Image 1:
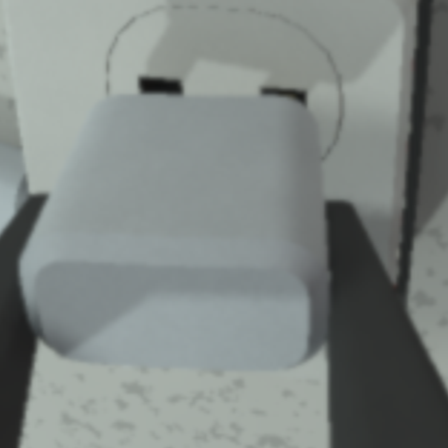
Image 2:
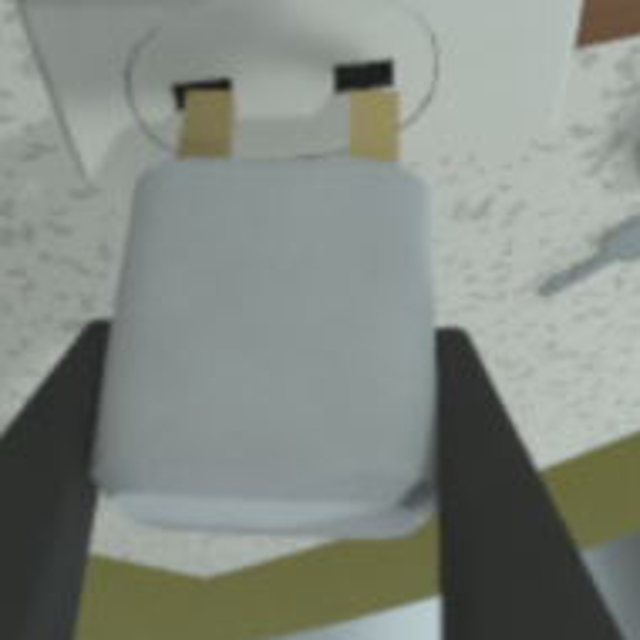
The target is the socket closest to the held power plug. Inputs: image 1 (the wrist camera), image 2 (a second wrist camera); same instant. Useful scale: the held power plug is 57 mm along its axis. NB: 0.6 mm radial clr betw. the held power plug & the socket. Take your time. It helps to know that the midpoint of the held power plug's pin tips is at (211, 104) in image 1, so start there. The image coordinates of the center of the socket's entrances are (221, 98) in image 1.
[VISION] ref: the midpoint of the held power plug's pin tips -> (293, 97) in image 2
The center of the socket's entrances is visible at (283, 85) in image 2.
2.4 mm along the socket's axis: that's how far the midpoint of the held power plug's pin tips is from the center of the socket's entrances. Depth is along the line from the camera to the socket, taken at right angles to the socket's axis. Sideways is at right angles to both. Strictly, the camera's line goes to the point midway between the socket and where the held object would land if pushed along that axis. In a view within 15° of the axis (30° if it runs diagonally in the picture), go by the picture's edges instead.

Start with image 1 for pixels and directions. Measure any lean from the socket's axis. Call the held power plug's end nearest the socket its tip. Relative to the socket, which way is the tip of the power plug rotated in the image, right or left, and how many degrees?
Left, 7 degrees
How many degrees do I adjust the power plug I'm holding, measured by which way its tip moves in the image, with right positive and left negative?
7°
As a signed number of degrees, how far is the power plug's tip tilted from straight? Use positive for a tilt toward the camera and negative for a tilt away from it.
-6°
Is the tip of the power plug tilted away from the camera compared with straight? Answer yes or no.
yes
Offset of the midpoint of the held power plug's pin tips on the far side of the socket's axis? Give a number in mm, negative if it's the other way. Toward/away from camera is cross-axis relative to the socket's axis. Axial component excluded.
0.6
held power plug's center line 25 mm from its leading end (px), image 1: (197, 179)
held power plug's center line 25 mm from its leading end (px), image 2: (280, 261)
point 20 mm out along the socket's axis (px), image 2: (297, 207)
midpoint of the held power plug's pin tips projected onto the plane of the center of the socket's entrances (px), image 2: (291, 84)
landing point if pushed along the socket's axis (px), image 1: (214, 98)
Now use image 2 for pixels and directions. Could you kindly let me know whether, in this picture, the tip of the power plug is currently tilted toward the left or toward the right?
The tip is tilted toward the right.
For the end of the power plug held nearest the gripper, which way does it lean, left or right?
left
